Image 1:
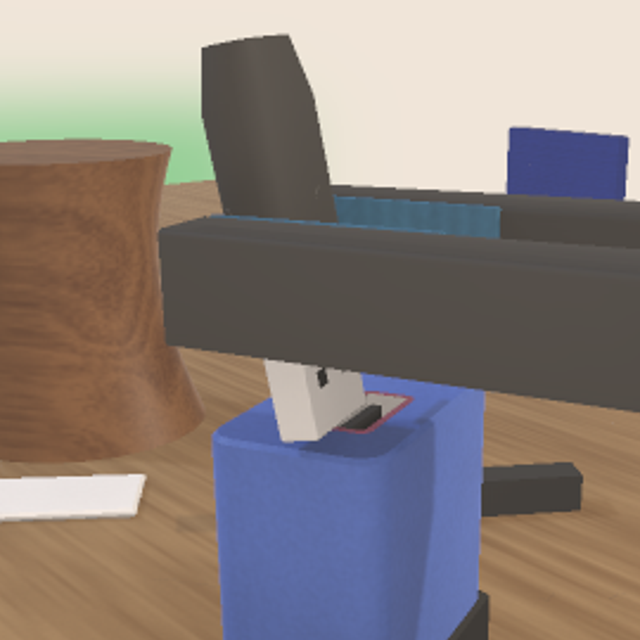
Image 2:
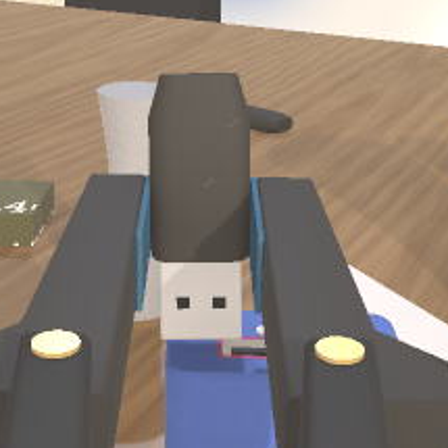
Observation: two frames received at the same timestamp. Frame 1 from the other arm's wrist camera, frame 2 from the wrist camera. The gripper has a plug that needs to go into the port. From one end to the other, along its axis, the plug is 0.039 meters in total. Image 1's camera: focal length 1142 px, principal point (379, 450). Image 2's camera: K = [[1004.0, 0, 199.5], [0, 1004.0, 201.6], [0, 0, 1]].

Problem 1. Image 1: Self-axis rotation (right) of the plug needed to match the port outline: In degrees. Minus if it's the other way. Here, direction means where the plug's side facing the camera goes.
0
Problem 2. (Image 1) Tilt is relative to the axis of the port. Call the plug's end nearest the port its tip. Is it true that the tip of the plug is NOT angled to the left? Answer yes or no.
yes
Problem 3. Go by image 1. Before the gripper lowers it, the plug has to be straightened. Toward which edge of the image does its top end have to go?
Right
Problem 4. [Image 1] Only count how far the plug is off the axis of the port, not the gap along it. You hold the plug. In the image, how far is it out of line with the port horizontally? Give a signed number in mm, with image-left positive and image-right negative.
+4.5 mm
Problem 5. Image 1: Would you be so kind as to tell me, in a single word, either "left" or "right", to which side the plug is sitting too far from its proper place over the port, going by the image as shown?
left
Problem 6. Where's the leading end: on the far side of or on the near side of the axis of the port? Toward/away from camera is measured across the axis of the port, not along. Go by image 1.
Near side
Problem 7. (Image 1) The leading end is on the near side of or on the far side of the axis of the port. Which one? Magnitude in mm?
8.3 mm to the near side
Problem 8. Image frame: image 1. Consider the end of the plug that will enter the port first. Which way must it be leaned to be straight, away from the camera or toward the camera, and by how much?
Away from the camera, 3°
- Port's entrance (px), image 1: (366, 411)
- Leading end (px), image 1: (325, 422)
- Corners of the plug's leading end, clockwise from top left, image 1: (280, 442), (331, 405), (367, 403), (318, 441)
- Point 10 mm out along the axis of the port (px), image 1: (366, 325)
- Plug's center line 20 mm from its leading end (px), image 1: (286, 236)
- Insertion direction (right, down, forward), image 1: [0.00, 0.94, 0.35]
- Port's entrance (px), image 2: (264, 348)
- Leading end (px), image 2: (201, 335)
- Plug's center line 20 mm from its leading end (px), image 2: (200, 204)
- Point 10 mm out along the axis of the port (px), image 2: (266, 287)
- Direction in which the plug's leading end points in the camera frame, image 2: [0.01, 0.99, 0.17]
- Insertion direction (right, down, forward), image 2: [-0.02, 0.94, 0.34]
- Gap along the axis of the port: 1.6 mm
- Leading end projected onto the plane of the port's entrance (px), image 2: (201, 345)
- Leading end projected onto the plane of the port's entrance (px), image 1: (325, 436)
